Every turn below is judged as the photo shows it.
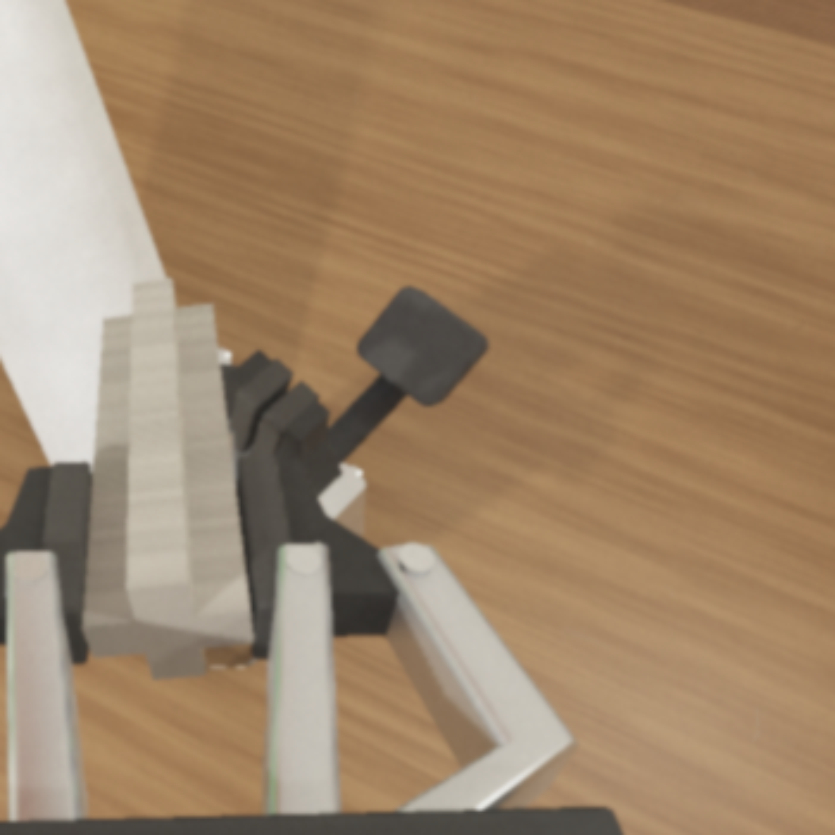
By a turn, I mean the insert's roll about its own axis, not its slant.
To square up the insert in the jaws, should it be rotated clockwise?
Yes
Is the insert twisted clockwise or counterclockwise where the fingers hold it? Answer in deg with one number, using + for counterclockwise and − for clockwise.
7
